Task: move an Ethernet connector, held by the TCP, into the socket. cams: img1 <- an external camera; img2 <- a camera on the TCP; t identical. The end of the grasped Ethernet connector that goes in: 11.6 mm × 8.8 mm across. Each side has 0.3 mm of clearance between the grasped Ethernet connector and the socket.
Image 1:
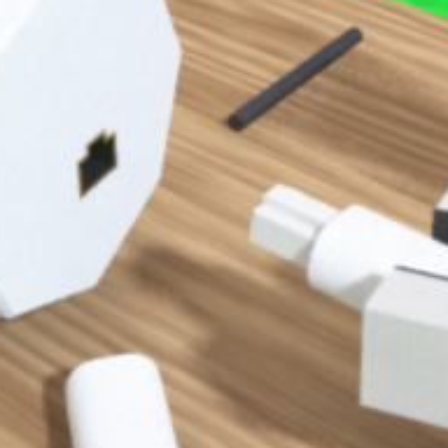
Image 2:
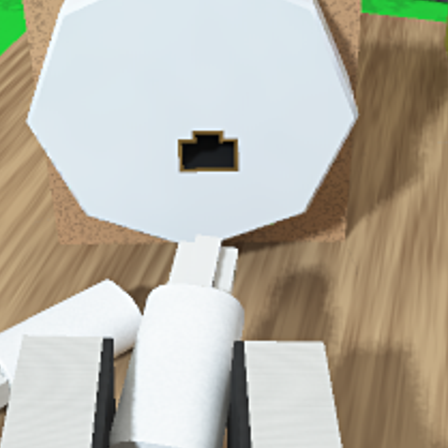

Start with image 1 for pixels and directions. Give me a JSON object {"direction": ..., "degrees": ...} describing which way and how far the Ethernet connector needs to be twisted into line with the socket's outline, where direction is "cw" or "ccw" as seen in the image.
{"direction": "ccw", "degrees": 4}
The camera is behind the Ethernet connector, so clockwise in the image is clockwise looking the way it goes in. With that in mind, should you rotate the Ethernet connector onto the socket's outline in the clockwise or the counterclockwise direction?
Rotate it in the counterclockwise direction.
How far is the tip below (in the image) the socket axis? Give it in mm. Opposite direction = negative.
0.1
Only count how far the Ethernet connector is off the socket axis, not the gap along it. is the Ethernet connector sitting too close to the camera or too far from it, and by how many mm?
too far from the camera, 1.0 mm
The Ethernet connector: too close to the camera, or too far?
Too far
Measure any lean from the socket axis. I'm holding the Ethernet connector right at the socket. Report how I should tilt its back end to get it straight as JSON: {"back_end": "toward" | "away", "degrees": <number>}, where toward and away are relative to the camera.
{"back_end": "away", "degrees": 3}
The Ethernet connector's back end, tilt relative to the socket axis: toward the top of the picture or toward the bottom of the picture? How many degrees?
9° down
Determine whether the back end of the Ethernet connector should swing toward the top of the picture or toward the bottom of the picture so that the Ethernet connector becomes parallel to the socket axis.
up
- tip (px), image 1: x=267, y=212
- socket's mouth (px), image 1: x=97, y=164
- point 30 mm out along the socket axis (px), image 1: x=230, y=201
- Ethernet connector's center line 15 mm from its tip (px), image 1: x=333, y=244
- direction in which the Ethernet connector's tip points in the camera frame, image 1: [-0.84, -0.35, 0.41]
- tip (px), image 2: x=208, y=256
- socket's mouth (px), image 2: x=208, y=155
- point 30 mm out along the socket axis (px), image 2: x=205, y=230
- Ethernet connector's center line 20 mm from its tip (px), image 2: x=191, y=330
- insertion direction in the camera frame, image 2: [0.03, -0.66, 0.75]
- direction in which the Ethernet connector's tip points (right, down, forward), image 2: [0.16, -0.73, 0.67]
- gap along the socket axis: 37.8 mm
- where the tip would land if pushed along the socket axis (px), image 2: x=211, y=157
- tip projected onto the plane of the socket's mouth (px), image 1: x=99, y=165
